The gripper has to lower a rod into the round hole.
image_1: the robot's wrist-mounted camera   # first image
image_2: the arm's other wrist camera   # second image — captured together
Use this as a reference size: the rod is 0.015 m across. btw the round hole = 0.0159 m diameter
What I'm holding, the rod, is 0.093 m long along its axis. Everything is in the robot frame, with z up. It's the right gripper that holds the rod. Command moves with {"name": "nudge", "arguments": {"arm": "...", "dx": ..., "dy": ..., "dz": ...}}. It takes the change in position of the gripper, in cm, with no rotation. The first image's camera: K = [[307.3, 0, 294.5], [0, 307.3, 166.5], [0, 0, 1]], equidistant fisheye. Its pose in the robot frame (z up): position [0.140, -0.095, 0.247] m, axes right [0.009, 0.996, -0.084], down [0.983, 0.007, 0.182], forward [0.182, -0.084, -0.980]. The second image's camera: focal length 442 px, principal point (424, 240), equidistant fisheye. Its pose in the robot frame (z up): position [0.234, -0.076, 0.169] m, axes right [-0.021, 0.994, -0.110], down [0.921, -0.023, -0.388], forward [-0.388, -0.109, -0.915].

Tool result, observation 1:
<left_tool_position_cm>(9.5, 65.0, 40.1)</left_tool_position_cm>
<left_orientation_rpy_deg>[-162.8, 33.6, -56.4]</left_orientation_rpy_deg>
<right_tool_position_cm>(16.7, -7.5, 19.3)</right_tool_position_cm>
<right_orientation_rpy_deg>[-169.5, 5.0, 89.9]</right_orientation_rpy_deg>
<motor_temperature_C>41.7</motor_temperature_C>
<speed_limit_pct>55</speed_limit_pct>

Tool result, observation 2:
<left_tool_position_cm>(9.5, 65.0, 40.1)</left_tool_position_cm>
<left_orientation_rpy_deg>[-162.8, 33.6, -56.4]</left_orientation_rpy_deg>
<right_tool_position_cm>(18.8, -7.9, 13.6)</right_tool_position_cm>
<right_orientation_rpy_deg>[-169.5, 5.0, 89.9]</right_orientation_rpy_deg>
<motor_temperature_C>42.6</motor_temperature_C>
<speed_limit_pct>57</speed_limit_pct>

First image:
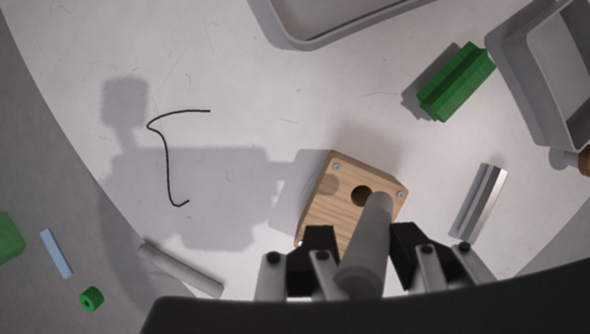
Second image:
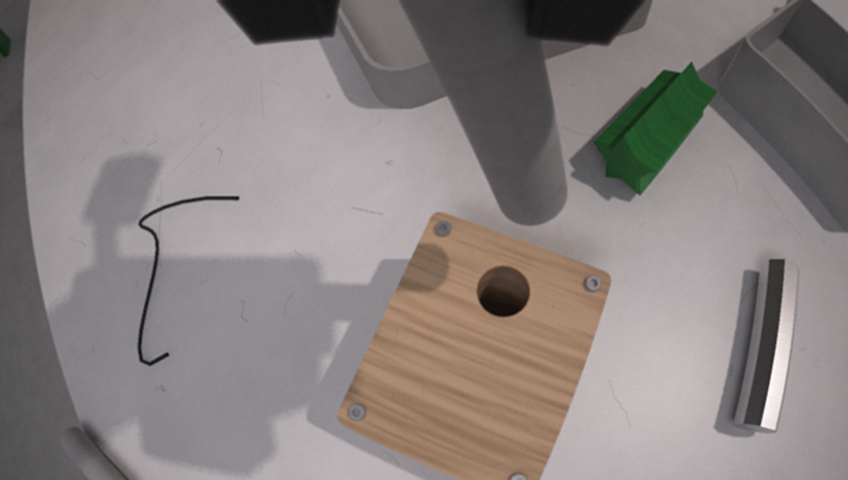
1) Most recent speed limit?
57%

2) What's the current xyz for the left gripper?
(9.5, 65.0, 40.1)

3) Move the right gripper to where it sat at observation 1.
{"name": "nudge", "arguments": {"arm": "right", "dx": -2.1, "dy": 0.4, "dz": 5.7}}

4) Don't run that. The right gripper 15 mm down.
{"name": "nudge", "arguments": {"arm": "right", "dx": 0.0, "dy": 0.0, "dz": -1.5}}
